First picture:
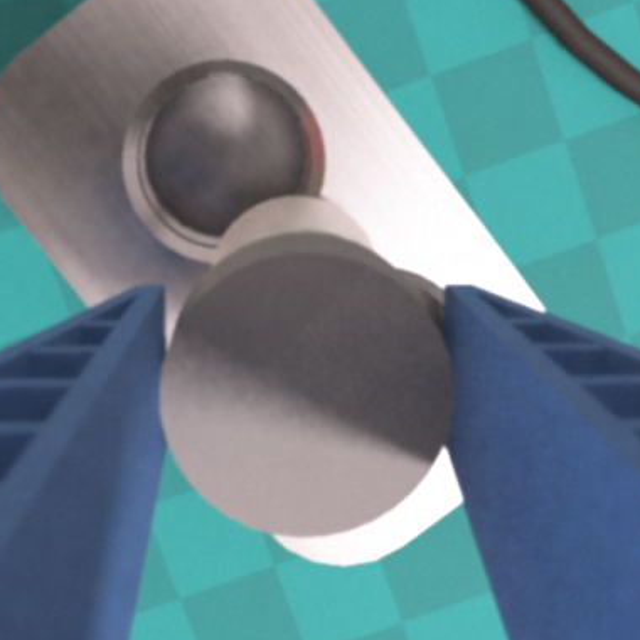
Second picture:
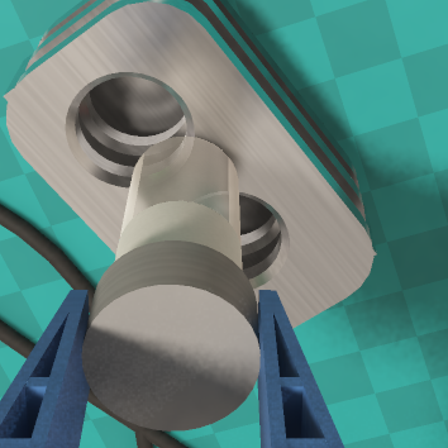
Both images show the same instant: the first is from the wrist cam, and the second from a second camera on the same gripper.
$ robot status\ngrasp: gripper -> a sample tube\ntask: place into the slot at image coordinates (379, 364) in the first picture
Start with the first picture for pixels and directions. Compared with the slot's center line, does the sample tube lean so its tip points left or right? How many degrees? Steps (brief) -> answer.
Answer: Tip at (295, 279)
50 mm back along its center line: (302, 357)
If it were straight, that would be at (312, 333)
The difference has a component of 9.2 px left
At about 8.63 px/mm, that's 9.2 / 8.63 = 1.1 mm
Its back end leans asin(1.1 / 50) = 1° that way, so its tip points right
Answer: right, 1 degree
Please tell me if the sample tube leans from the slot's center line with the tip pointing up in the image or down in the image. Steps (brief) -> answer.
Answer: Tip at (295, 279)
50 mm back along its center line: (302, 357)
If it were straight, that would be at (312, 333)
The difference has a component of 24.3 px down in the image
At about 8.51 px/mm, that's 24.3 / 8.51 = 2.9 mm
Its back end leans asin(2.9 / 50) = 3° that way, so its tip points up in the image
Answer: up
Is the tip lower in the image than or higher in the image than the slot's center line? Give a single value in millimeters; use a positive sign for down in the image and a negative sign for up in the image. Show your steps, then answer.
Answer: Tip at (295, 279), slot at (379, 364)
Gap along the axis ≈ 0.8 mm
Pushed straight in, it lands at (295, 279)
Its miss has a component of 85.2 px up in the image
Scale that way ≈ 6.53 px/mm
Offset = 85.2 / 6.53 = 13.0 mm
Answer: -13.0
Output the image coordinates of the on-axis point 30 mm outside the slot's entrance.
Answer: (401, 405)
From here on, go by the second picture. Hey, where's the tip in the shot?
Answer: (185, 183)
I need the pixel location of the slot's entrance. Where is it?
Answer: (129, 131)
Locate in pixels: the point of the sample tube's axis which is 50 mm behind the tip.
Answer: (176, 300)
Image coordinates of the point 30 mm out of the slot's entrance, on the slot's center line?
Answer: (113, 197)
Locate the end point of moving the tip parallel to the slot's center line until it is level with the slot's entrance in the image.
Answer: (185, 181)
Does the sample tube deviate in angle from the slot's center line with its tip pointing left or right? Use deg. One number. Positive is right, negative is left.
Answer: -1
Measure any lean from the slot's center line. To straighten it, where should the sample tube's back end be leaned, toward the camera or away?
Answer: It should be leaned away from the camera.
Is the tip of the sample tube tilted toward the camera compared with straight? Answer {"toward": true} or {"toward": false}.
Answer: {"toward": false}
